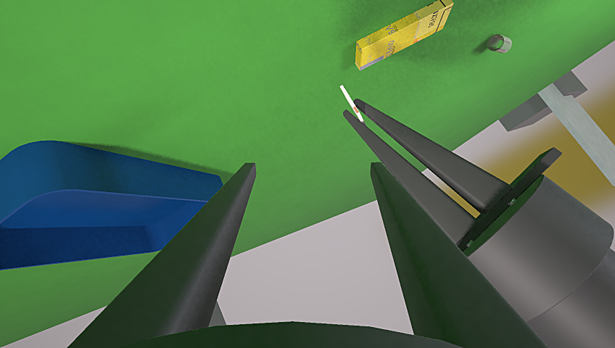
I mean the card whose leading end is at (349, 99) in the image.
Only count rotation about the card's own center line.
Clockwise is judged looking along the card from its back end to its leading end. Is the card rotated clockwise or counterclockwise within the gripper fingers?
Counterclockwise
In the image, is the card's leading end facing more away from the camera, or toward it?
Toward
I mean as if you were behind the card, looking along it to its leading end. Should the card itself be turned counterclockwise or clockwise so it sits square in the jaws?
Clockwise
